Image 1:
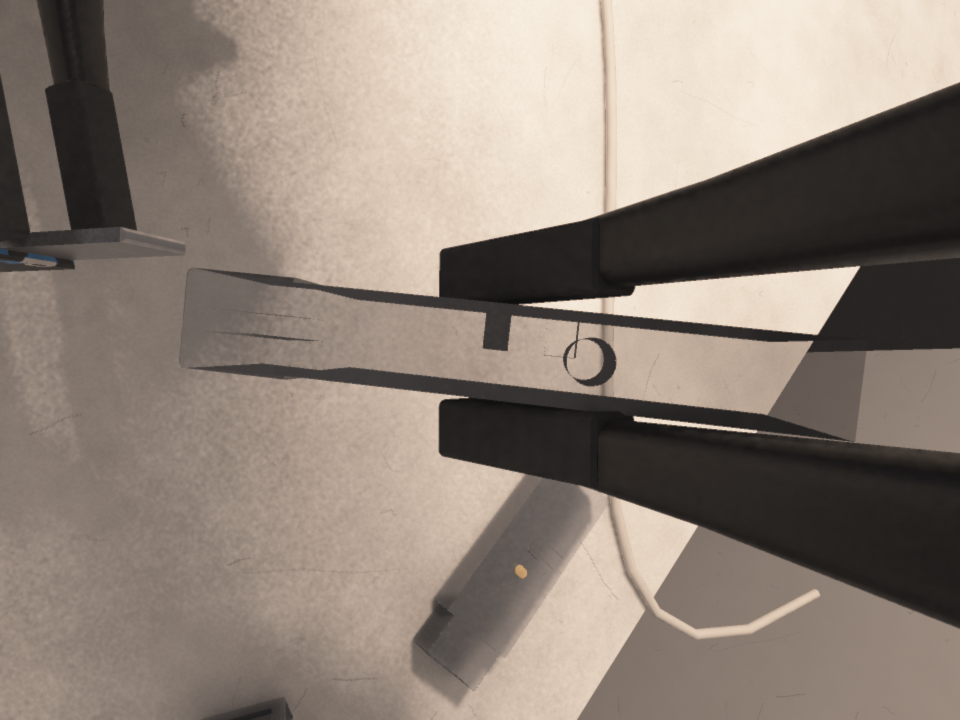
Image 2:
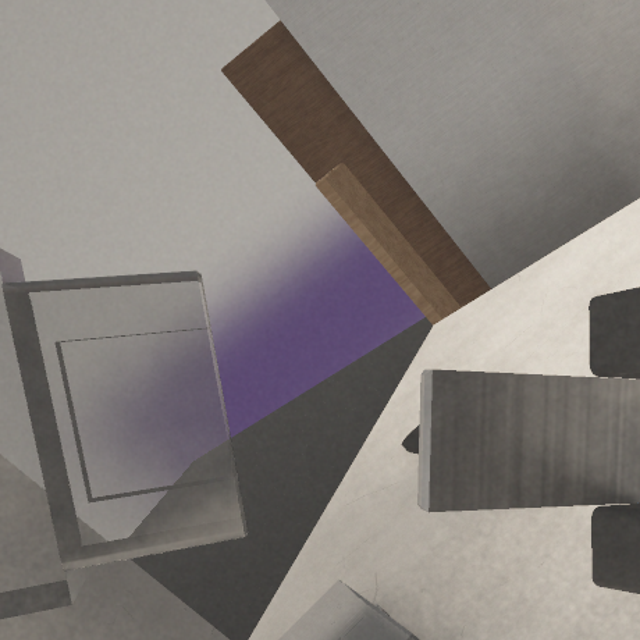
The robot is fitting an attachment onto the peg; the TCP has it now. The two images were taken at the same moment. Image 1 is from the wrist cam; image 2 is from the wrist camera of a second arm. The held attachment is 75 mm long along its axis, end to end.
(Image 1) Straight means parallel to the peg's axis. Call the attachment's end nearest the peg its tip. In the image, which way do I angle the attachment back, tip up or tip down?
Tip down

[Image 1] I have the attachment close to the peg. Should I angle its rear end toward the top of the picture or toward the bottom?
Top

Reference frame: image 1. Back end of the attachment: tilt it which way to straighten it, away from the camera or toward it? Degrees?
Toward the camera, 8.9°

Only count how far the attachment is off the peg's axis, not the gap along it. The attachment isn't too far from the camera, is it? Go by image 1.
No, it isn't.

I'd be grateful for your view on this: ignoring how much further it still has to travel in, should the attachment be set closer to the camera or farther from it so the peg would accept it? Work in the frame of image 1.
farther

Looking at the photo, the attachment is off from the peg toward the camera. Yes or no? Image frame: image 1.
Yes

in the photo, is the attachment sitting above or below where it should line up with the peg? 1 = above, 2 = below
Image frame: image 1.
2

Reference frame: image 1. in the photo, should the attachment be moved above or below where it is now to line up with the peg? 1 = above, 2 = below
1

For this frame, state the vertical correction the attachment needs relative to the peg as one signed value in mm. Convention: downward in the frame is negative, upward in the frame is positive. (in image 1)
+11.3 mm
